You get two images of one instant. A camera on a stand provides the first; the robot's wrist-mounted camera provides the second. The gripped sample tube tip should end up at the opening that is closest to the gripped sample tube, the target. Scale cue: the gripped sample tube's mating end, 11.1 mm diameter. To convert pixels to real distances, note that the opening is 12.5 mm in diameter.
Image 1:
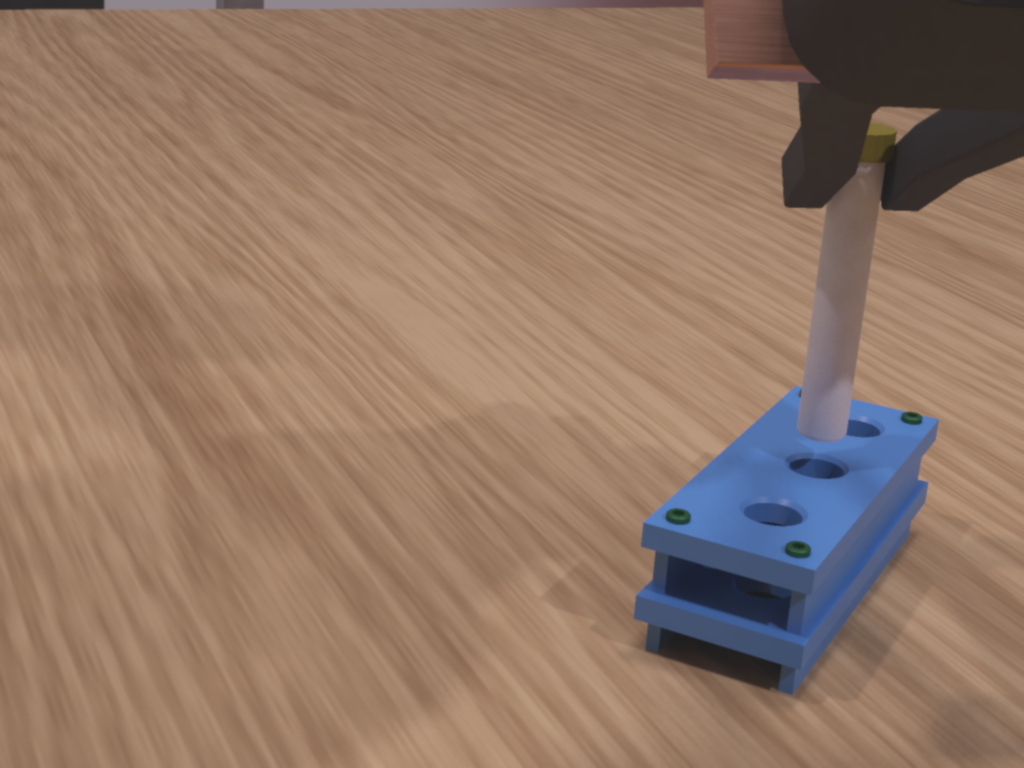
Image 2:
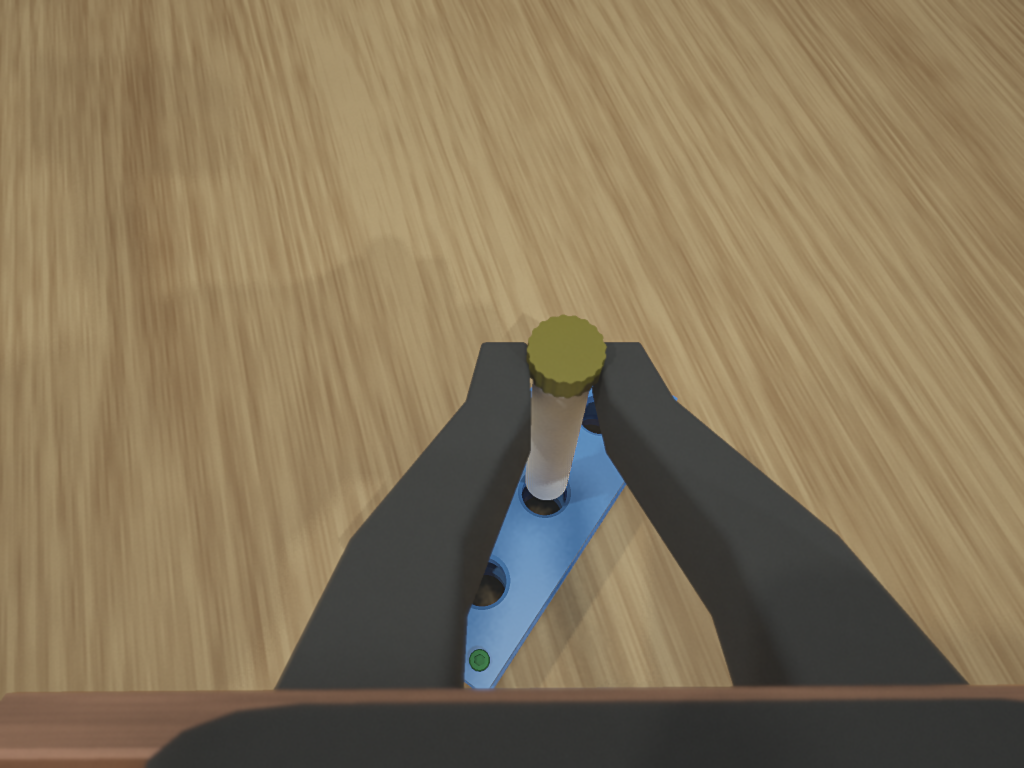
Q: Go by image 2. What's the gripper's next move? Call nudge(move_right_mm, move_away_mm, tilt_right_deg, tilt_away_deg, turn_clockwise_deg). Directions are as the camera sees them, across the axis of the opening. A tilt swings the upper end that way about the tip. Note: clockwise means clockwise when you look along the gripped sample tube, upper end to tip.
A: nudge(0.0, -0.4, 0, 0, 0)
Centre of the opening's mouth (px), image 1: (816, 465)
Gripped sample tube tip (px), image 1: (821, 433)
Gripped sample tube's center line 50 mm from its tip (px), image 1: (850, 219)
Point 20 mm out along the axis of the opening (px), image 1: (828, 383)
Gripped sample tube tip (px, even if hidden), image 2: (546, 481)
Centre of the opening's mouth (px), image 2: (544, 491)
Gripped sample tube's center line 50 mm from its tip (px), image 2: (559, 397)
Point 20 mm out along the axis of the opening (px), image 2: (548, 466)
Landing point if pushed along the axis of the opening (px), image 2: (544, 490)
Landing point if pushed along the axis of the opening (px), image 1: (816, 464)
